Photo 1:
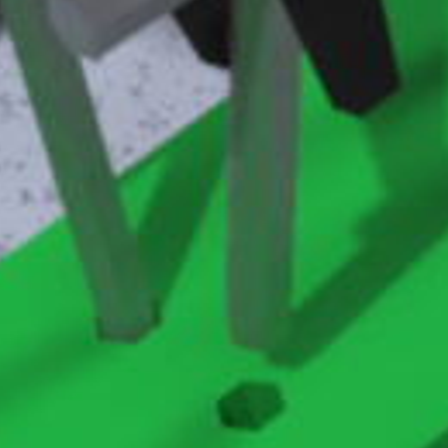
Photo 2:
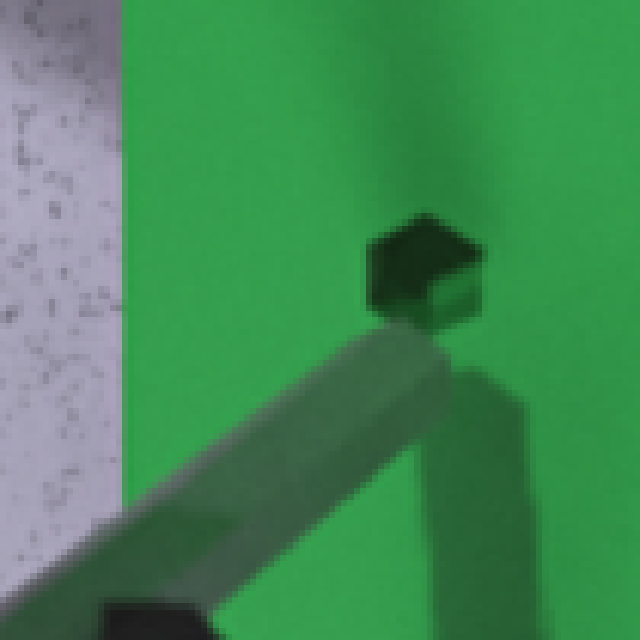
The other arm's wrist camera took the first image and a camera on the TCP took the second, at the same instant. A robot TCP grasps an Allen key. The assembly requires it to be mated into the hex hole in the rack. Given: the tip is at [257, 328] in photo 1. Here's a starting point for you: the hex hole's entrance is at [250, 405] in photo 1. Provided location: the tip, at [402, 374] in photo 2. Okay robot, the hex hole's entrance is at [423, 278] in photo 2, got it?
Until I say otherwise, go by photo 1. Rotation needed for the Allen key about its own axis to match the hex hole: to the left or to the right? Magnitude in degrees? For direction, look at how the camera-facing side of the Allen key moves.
0°
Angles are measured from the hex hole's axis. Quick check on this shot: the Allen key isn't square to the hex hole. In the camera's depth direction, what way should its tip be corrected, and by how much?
Toward the camera, 12°
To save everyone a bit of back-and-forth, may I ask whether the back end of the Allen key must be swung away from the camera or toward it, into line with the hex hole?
Away
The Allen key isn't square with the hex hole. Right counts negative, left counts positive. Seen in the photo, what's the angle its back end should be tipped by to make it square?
10°
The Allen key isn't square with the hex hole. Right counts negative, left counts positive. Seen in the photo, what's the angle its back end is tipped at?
-10°
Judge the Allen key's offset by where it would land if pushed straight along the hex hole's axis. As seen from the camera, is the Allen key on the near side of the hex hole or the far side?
far
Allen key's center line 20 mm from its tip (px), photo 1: [261, 197]
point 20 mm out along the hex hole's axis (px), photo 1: [208, 253]
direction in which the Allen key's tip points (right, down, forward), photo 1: [0.08, 0.60, 0.80]
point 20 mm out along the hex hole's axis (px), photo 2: [374, 391]
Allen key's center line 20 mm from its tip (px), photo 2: [235, 506]
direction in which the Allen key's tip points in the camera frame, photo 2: [0.48, -0.39, 0.79]
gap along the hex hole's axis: 8.0 mm
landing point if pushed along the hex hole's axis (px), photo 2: [421, 330]
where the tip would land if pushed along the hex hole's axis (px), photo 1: [273, 388]
